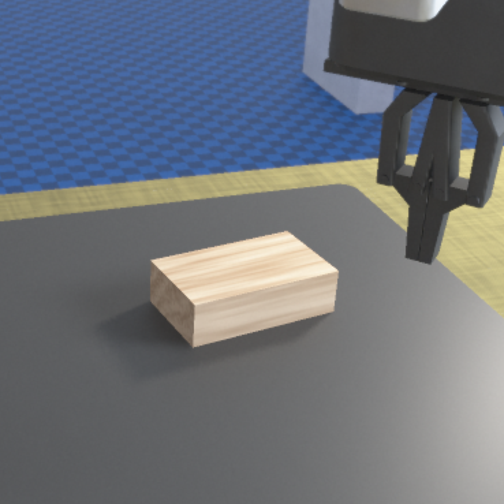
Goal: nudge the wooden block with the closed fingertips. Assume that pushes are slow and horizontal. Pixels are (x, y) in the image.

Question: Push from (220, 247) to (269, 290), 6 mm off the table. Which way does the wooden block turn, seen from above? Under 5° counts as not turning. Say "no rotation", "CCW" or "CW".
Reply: CW
